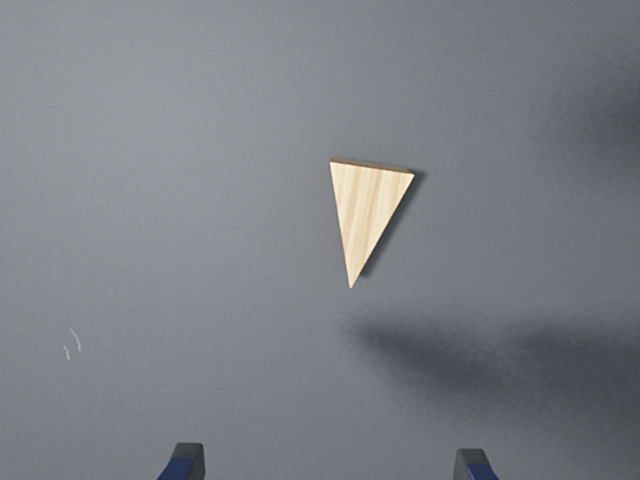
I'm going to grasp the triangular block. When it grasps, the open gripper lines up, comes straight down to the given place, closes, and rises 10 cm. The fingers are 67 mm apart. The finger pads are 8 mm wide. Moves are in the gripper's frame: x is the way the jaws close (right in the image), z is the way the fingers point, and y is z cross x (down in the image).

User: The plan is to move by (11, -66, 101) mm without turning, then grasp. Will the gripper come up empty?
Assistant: No.
